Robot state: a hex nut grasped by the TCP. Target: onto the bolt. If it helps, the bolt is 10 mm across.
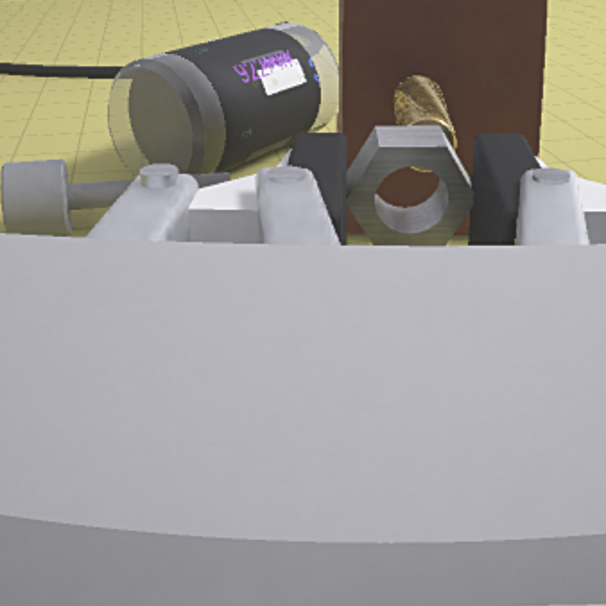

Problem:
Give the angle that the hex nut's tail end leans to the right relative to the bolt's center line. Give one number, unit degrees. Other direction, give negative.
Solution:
2

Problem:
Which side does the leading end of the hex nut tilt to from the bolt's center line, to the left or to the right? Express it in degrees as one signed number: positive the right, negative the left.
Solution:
-2

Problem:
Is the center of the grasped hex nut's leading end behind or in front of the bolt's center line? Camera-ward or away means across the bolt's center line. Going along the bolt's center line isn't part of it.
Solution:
In front

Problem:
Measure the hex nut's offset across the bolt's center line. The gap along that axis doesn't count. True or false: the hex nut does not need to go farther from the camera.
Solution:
False

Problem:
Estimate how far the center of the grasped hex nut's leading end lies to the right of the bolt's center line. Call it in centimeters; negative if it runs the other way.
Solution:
-0.41

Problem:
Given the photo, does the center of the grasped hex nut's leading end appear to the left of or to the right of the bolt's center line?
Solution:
Left

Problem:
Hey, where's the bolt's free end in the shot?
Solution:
(427, 145)

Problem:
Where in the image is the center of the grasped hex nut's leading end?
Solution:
(405, 176)

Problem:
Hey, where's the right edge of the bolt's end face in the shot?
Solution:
(456, 140)

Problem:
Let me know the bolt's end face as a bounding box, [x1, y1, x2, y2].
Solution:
[399, 118, 456, 172]

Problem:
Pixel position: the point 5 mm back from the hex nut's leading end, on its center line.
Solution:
(409, 190)

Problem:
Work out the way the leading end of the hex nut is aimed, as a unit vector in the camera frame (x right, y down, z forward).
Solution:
[-0.06, -0.30, 0.95]

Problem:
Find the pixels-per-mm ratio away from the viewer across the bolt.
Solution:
5.7

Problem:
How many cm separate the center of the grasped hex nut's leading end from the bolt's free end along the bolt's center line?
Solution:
1.71 cm

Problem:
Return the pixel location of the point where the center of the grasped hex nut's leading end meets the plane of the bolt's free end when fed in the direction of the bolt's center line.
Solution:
(401, 141)

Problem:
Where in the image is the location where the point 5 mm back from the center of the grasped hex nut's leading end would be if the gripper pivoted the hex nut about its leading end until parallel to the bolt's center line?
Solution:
(407, 188)

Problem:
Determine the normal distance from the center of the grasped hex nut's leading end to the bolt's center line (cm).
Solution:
0.44
